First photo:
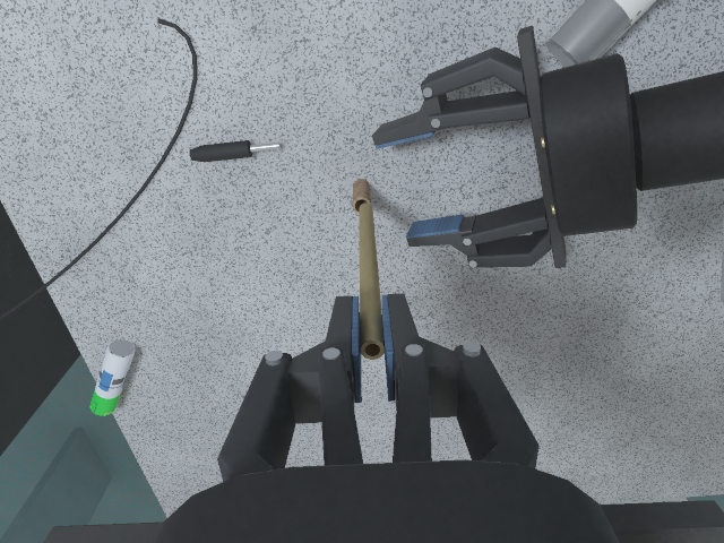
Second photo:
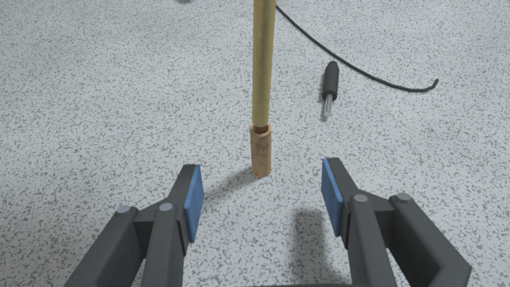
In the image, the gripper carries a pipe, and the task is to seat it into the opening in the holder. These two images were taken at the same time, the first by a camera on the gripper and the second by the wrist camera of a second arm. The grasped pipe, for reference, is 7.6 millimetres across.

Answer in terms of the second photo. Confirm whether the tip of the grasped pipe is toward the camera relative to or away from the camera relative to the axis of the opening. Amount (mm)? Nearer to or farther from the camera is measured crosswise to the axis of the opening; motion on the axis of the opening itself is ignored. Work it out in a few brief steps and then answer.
The second photo: leading end at (260, 121), opening at (260, 128)
The first photo: leading end at (365, 209), opening at (361, 206)
Let g be the gap along the axis, d the offset away from the second photo's camera, and s the offset to the right in the second photo
s ≈ -0.1 mm
In the second photo it looks 3.3 mm out along the axis: 0.7 g + 0.71 d = 3.3
In the first photo it looks 2.1 mm across the axis (right is positive): -0.96 d - 0.29 s = 2.1
Solving: g = 6.9 mm, d = -2.2 mm
=> toward, 2.2 mm
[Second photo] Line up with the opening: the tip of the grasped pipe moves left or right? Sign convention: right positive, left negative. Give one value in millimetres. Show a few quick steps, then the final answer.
Leading end at (260, 121), opening at (260, 128)
Gap along the axis ≈ 6.9 mm
Pushed straight in, it lands at (260, 131)
Its miss has a component of 0.1 px left
Scale that way ≈ 2.12 px/mm
Offset = 0.1 / 2.12 = 0.0 mm
=> 0.0
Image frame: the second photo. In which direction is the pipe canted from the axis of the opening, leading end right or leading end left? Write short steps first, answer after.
Leading end at (260, 121)
50 mm back along its center line: (264, 18)
If it were straight, that would be at (257, 17)
The difference has a component of 6.8 px right
At about 2.87 px/mm, that's 6.8 / 2.87 = 2.4 mm
Its tail end leans asin(2.4 / 50) = 3° that way, so its leading end points left
=> left
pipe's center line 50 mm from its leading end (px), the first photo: (367, 246)
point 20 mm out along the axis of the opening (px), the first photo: (362, 220)
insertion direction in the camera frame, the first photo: [-0.01, -0.49, 0.87]
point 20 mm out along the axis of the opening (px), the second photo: (259, 95)
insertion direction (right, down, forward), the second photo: [0.03, 0.67, 0.74]
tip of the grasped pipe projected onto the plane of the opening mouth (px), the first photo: (365, 204)
